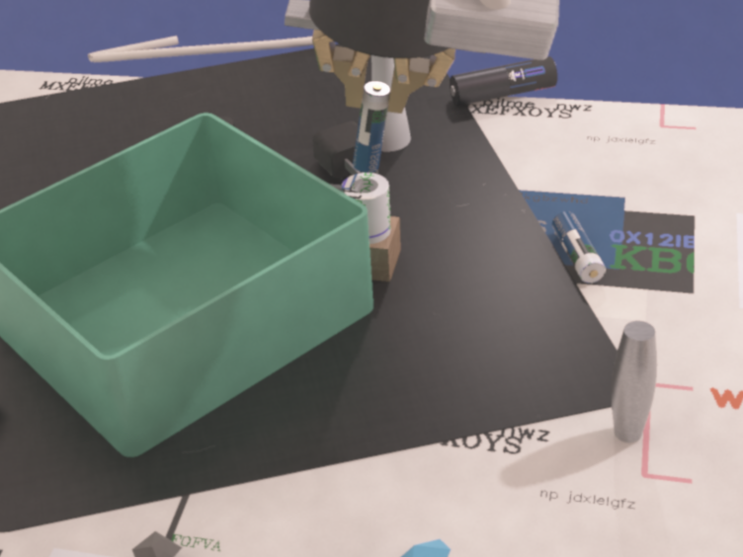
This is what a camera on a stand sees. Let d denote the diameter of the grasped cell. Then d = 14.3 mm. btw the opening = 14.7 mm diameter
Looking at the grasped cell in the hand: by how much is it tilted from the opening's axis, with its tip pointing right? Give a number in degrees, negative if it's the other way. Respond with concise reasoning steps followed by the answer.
Tip at x=365, y=166
50 mm back along its center line: x=377, y=88
If it were straight, that would be at x=360, y=86
The difference has a component of 16.2 px right
At about 1.91 px/mm, that's 16.2 / 1.91 = 8.5 mm
Its upper end leans asin(8.5 / 50) = 10° that way, so its tip points left
=> -10

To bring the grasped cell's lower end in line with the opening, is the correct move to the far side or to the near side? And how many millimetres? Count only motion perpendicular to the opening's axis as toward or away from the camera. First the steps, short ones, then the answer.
Tip at x=365, y=166, opening at x=365, y=185
Gap along the axis ≈ 8.9 mm
Pushed straight in, it lands at x=366, y=179
Its miss has a component of 6.0 px to the far side
Scale that way ≈ 1.02 px/mm
Offset = 6.0 / 1.02 = 5.9 mm
=> Near side, 5.9 mm

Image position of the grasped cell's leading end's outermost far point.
x=365, y=158

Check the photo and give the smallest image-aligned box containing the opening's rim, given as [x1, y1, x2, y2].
[351, 178, 378, 193]

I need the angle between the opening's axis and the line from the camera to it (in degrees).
55°

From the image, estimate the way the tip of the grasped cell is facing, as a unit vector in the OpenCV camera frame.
[-0.08, 0.76, 0.65]

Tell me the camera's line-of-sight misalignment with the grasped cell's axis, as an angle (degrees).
55°

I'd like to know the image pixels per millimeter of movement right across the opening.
1.8
